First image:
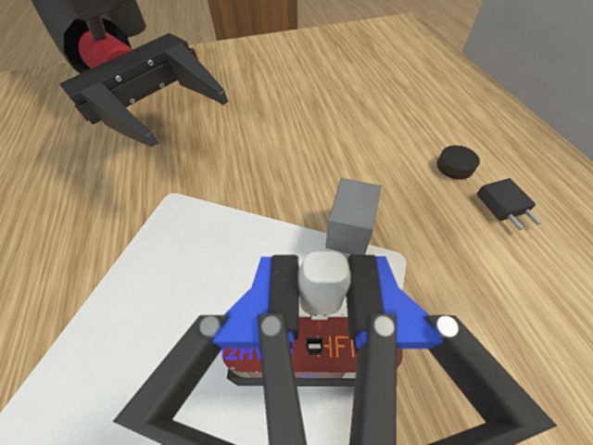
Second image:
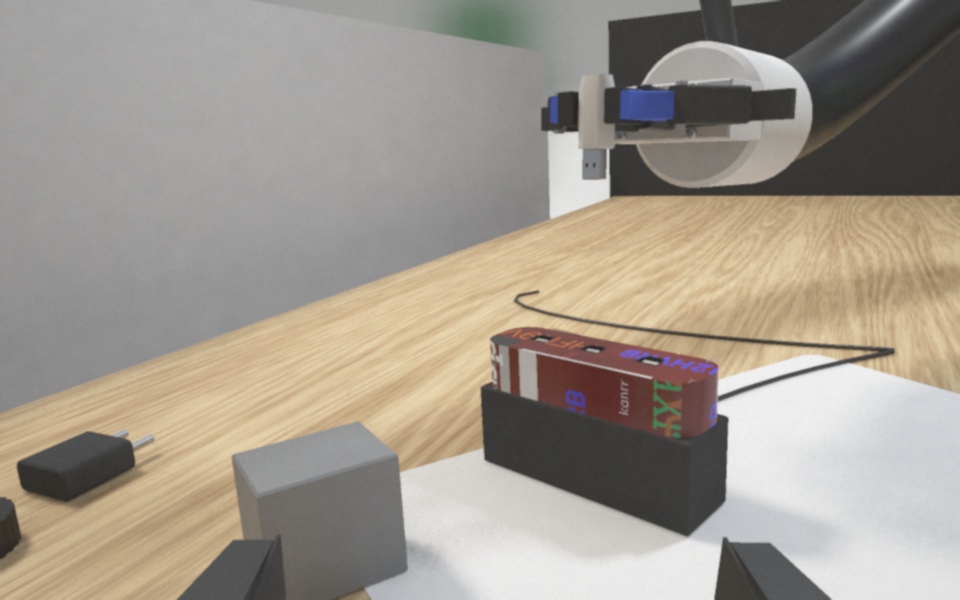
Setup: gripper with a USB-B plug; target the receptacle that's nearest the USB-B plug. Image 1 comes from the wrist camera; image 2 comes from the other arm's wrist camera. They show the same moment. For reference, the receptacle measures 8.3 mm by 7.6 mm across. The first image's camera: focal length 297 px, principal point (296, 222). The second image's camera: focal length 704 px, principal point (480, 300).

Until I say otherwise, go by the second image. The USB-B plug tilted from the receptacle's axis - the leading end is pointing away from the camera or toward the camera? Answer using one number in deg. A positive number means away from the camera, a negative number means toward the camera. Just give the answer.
-3
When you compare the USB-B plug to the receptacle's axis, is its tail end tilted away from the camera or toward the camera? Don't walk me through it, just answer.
Away
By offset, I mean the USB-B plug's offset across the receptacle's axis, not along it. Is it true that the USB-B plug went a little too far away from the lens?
Yes
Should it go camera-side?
Yes.
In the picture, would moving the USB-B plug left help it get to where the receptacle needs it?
Yes
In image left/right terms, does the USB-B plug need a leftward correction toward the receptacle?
Yes
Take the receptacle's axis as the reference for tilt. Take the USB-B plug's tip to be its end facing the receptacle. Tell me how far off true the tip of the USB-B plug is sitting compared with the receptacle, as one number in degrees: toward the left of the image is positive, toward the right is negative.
2°
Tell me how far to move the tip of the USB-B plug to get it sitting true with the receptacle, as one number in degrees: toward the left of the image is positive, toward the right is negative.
-2°
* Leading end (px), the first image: (319, 309)
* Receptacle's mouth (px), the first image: (314, 345)
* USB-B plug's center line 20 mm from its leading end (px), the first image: (321, 291)
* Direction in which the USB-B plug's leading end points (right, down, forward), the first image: [0.02, 0.52, 0.85]
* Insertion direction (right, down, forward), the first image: [0.03, 0.57, 0.82]
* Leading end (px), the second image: (595, 179)
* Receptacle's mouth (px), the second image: (593, 348)
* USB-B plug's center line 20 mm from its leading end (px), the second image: (596, 128)
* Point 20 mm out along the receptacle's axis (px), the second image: (592, 302)
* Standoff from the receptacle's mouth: 70.2 mm
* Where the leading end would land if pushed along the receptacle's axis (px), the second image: (597, 347)
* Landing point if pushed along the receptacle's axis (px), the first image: (314, 350)
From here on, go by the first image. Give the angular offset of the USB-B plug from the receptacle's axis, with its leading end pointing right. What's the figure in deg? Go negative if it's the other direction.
0
